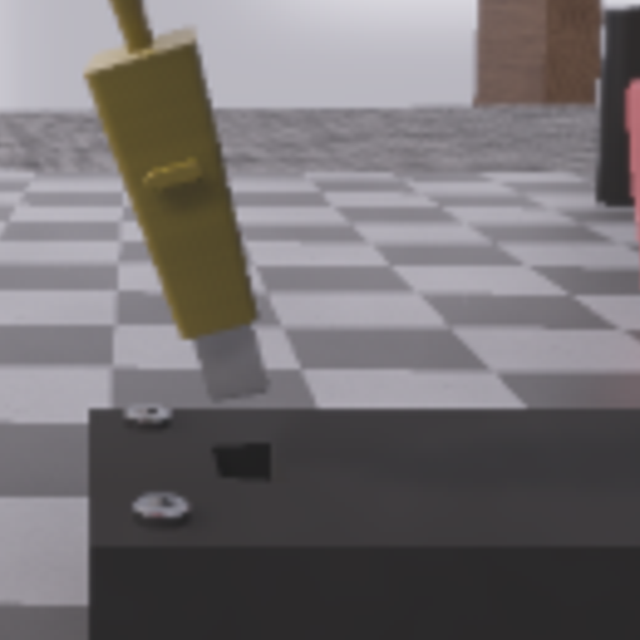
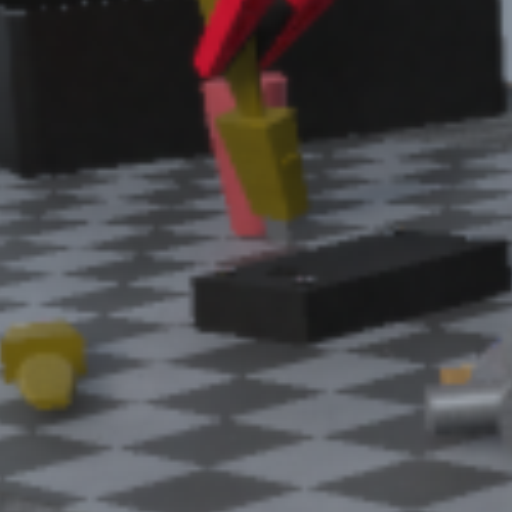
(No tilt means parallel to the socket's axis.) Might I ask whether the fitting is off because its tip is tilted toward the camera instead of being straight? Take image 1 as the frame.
No
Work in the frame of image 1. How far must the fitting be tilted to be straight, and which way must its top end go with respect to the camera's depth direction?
4 degrees, top end away from the camera
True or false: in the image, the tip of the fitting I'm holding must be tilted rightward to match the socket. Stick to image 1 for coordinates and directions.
False
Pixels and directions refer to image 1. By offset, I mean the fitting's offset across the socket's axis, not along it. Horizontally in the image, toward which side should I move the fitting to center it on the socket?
The right.
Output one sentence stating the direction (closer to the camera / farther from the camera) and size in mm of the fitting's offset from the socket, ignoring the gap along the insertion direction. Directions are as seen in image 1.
The fitting is 2.4 mm closer to the camera.
